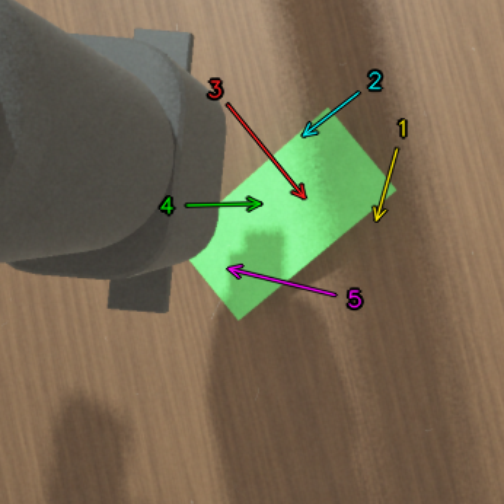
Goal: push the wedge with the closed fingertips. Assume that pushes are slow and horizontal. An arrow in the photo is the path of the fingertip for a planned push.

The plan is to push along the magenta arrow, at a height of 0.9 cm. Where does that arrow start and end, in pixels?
From [335, 295] to [229, 268]

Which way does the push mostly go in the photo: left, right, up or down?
left

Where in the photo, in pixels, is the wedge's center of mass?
[304, 199]

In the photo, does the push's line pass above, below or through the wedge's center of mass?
Below it

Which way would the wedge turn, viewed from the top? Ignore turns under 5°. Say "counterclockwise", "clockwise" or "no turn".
clockwise
